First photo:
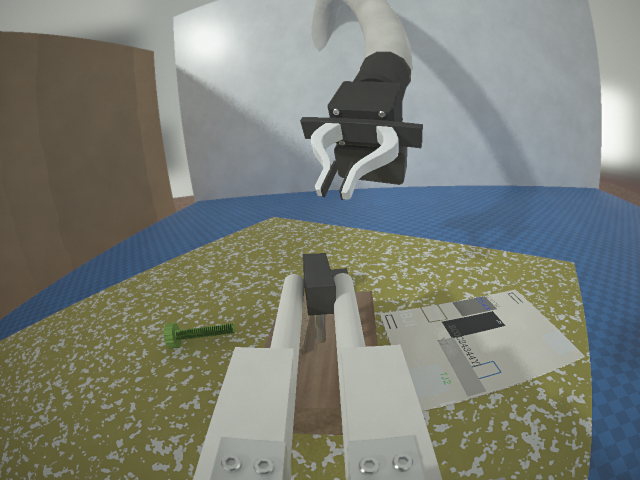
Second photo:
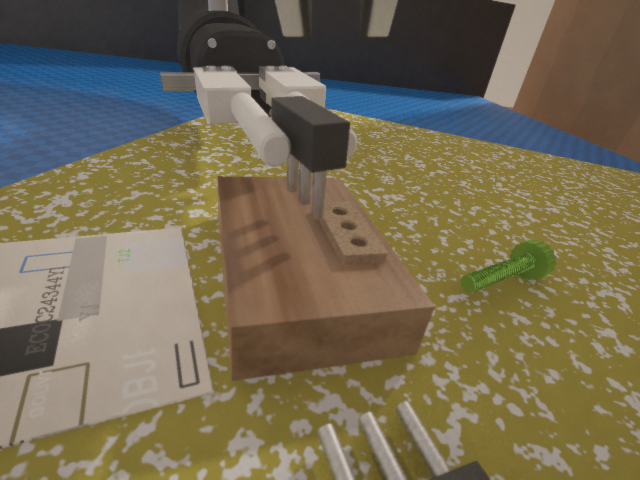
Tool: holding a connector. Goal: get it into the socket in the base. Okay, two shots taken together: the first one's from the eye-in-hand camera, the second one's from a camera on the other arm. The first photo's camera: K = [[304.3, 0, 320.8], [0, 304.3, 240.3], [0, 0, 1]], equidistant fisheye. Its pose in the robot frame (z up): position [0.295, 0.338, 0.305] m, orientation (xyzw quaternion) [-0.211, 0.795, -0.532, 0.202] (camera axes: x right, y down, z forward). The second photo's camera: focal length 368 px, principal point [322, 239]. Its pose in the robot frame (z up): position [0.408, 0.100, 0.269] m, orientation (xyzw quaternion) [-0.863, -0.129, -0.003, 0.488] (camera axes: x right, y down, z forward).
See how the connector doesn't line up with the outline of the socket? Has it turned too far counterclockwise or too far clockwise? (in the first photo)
counterclockwise
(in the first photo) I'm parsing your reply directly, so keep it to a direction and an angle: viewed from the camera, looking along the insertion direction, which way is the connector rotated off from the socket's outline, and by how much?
counterclockwise 11°
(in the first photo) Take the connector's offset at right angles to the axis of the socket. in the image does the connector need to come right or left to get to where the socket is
left
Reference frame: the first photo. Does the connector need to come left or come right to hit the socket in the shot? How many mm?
Left, 14.9 mm
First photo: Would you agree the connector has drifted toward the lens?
Yes
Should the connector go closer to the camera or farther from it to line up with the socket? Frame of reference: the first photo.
Farther
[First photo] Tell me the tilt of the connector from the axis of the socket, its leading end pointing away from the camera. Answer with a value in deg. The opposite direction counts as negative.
1
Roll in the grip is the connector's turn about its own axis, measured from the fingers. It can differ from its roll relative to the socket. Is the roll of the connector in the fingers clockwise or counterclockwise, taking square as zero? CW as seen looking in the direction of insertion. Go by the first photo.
counterclockwise
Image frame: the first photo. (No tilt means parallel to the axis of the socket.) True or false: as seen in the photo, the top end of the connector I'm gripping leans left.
False
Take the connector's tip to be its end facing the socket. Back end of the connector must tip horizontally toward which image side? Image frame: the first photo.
Left
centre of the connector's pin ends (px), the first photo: [318, 326]
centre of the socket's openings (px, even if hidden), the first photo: [292, 327]
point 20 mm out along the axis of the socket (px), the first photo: [287, 298]
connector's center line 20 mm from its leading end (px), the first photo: [318, 296]
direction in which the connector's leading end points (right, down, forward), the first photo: [0.02, 0.93, 0.36]
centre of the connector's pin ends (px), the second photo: [304, 202]
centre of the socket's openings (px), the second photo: [348, 225]
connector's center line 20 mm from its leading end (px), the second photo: [306, 154]
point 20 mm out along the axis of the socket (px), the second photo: [357, 179]
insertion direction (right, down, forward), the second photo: [-0.13, 0.84, 0.52]
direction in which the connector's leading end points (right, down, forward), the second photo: [-0.06, 0.84, 0.55]
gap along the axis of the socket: 6.3 mm
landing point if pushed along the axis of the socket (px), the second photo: [302, 215]
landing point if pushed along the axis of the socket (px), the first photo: [320, 335]
